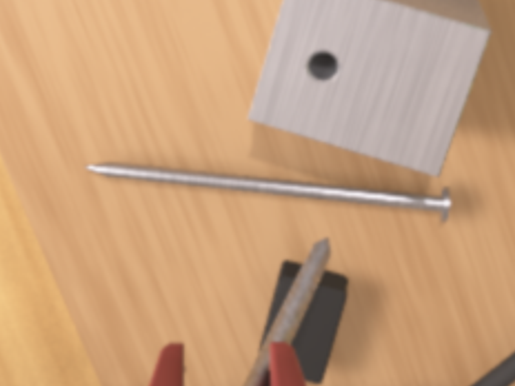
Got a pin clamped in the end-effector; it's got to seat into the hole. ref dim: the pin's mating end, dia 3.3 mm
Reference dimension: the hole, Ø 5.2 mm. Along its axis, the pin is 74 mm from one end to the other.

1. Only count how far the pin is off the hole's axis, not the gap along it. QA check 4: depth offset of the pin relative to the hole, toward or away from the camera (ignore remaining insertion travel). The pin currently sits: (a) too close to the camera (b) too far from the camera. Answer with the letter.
b

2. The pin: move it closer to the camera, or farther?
Closer

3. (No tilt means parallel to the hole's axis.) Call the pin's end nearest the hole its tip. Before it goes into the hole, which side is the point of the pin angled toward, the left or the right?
It's angled toward the right.

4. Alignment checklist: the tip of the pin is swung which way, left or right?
right

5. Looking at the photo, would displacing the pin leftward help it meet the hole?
Yes

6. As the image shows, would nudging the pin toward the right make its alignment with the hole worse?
Yes

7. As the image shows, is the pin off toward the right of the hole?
Yes
